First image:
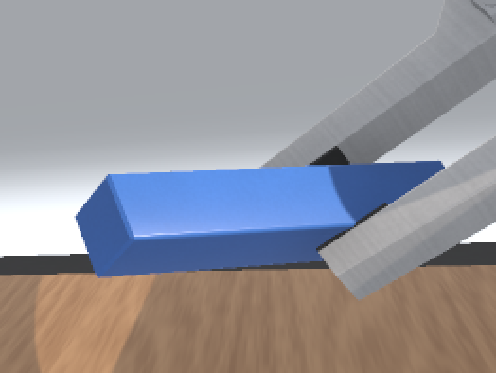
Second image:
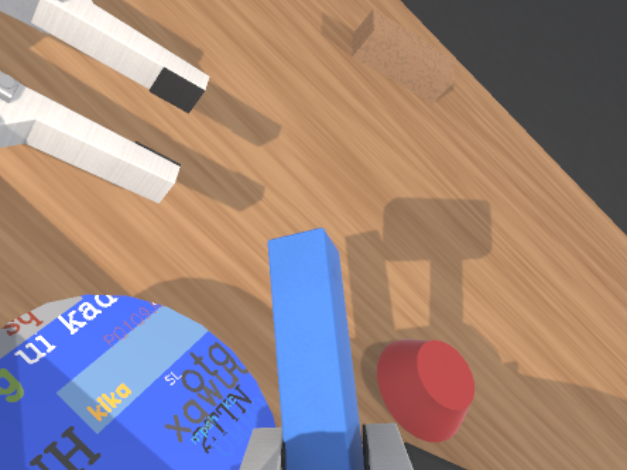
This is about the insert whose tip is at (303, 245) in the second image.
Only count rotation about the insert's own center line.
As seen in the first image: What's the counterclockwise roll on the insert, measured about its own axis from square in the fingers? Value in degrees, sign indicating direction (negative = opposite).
-16

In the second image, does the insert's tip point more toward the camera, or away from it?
away

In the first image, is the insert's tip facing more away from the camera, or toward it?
toward
